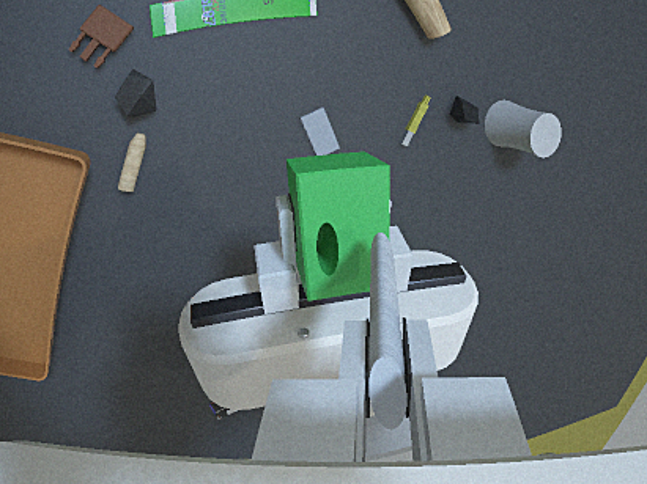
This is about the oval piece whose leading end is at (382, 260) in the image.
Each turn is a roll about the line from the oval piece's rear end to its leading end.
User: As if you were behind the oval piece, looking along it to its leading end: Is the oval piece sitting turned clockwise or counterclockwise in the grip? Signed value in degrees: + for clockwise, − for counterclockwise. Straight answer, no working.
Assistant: -5

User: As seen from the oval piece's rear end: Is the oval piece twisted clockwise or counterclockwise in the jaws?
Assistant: counterclockwise
